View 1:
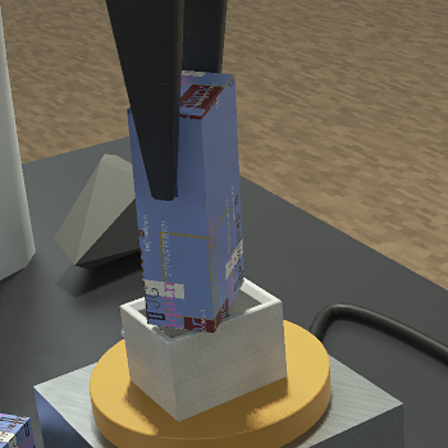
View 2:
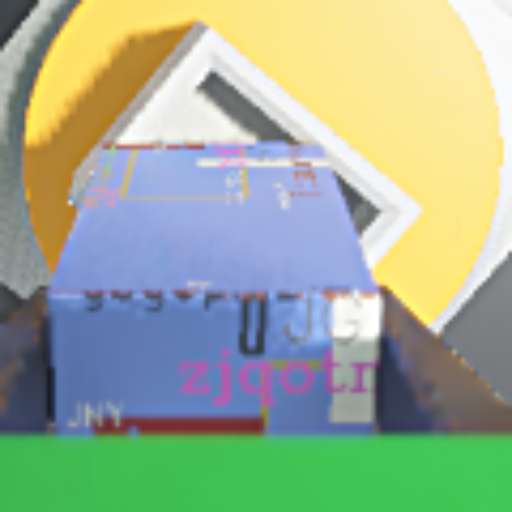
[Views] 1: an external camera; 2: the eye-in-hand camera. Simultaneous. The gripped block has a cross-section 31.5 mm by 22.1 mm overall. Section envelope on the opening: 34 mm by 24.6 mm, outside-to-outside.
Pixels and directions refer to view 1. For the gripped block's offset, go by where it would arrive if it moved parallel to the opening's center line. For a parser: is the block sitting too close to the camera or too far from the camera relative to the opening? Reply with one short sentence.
It is too close to the camera.
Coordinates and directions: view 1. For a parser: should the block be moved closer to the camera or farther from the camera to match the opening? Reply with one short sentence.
It should be moved farther from the camera.
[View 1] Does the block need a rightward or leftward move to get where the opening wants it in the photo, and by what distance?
Rightward, 1 mm
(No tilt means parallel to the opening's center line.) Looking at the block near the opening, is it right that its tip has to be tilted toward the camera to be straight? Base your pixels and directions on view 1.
Yes
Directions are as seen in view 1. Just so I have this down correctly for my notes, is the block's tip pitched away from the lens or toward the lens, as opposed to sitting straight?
Away
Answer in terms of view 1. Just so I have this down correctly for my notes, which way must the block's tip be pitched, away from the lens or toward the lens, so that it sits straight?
Toward
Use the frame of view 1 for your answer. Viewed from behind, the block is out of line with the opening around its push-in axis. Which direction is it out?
Counterclockwise
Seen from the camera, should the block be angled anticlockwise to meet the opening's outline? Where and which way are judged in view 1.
No
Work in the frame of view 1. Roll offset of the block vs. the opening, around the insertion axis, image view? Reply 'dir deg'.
ccw 40.0
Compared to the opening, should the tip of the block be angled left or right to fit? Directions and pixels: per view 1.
Right.
